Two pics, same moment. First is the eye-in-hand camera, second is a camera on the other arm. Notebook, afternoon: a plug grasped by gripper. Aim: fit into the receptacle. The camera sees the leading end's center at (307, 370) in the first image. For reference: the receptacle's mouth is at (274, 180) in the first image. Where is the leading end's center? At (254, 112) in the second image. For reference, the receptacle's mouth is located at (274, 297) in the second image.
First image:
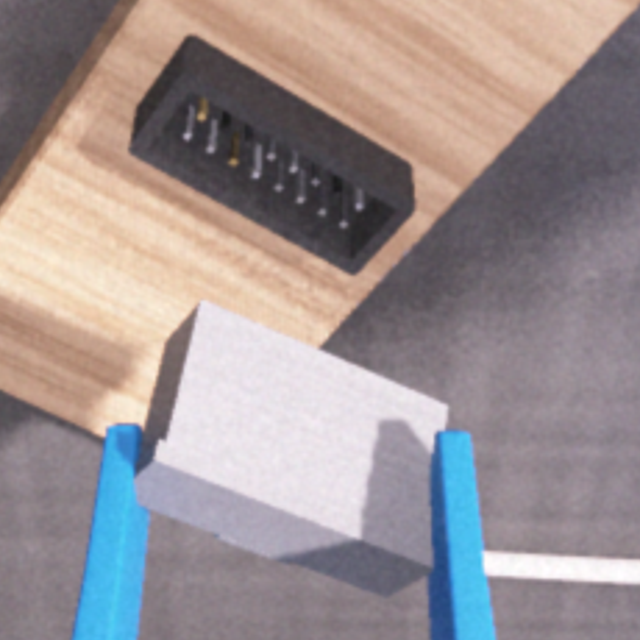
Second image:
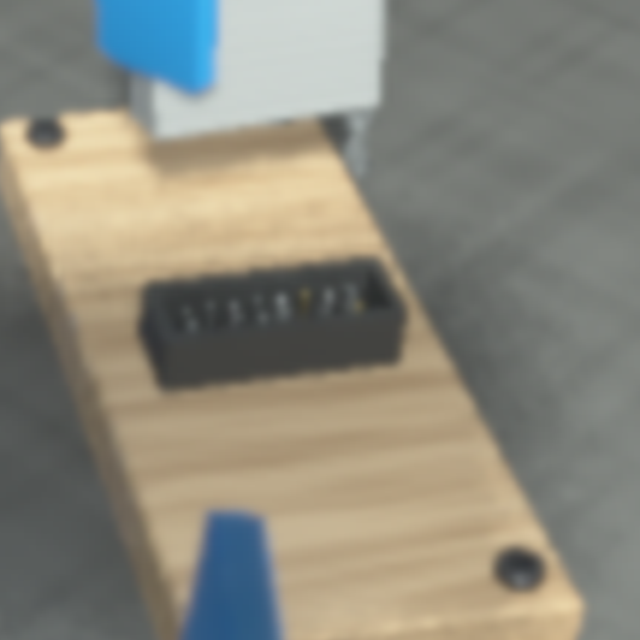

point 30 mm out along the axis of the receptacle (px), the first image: (267, 363)
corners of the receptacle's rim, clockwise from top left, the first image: (189, 90), (397, 210), (351, 261), (147, 148)
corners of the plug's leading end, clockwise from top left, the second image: (130, 119), (348, 85), (379, 106), (156, 141)
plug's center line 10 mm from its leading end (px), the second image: (254, 28)
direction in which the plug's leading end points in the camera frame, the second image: [0.08, 0.90, 0.42]
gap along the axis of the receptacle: 27.6 mm
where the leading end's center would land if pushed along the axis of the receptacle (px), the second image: (233, 299)
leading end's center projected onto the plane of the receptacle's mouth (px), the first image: (308, 203)
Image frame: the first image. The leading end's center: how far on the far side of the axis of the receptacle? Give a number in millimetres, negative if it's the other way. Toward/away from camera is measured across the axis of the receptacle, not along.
3.1
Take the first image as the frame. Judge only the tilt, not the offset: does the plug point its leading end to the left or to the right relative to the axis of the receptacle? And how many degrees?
8 degrees right
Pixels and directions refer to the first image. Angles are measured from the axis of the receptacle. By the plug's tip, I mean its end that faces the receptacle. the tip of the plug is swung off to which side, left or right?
right
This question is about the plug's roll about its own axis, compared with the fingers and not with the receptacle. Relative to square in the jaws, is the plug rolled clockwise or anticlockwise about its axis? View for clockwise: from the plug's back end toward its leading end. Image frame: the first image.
clockwise
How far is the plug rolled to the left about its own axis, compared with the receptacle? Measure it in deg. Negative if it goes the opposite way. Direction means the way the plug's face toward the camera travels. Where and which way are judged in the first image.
5
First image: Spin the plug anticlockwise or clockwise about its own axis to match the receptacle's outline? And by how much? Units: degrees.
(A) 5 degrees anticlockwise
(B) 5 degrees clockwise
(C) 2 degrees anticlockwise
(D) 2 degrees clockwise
B
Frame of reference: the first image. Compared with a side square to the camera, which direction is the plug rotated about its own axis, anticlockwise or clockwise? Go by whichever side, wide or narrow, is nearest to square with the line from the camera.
clockwise
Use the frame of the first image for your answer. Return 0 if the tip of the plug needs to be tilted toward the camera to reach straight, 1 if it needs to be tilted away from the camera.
1
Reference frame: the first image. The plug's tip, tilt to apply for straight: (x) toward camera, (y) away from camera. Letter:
y
